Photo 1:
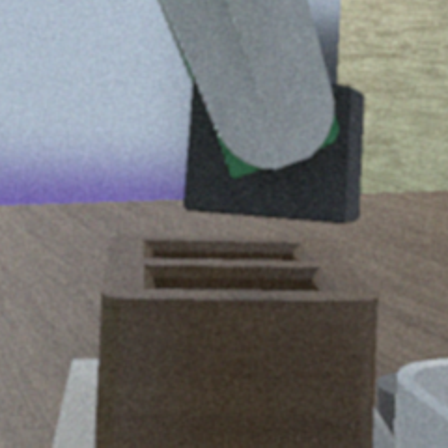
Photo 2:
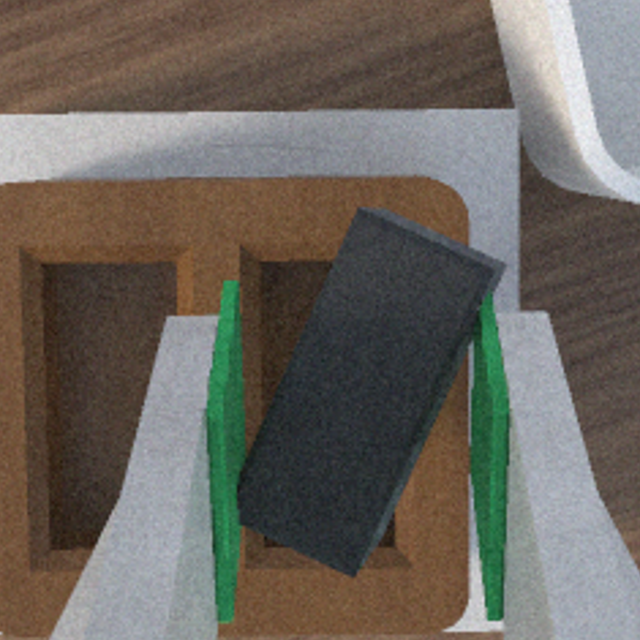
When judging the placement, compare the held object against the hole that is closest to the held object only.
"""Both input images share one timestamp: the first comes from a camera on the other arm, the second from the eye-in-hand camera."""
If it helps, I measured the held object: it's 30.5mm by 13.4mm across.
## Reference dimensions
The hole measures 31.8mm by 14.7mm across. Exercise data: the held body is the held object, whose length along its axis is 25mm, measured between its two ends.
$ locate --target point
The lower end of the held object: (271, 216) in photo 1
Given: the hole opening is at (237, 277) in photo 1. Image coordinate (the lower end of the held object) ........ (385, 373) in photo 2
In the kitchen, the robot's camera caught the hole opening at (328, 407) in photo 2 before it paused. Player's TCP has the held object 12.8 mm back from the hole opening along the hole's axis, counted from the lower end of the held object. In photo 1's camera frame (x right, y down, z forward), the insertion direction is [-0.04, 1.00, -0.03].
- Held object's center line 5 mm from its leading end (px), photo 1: (273, 189)
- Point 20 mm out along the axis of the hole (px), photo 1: (242, 172)
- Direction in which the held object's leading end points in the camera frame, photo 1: [-0.07, 0.99, -0.16]
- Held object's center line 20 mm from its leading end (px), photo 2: (361, 390)
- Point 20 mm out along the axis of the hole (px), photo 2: (325, 435)
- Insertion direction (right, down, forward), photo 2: [0.01, -0.13, 0.99]
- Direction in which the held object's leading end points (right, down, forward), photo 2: [0.14, -0.09, 0.99]
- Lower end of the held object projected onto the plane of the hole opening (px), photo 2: (383, 359)
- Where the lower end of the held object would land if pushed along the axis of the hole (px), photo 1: (268, 286)

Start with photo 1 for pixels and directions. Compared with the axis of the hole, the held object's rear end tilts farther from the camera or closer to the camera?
Farther

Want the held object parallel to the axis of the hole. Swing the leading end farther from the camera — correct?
Yes

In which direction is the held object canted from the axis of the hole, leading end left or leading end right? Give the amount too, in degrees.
Left, 1 degree

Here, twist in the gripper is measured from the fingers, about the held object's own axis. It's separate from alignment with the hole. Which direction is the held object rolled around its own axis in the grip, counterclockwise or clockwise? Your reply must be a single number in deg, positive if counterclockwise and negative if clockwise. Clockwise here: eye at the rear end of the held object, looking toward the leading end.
-25

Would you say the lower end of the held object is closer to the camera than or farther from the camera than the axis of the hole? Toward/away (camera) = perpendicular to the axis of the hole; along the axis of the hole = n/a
Closer

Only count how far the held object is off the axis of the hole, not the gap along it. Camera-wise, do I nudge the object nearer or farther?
farther

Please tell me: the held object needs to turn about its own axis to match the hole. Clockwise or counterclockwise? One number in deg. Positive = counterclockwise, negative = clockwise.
25

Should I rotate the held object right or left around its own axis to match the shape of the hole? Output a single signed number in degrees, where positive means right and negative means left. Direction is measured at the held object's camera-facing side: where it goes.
25

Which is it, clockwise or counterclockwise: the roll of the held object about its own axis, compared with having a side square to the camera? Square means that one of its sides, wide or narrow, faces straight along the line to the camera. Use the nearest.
Clockwise

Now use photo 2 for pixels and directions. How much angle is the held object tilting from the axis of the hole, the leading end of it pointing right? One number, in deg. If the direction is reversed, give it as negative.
7
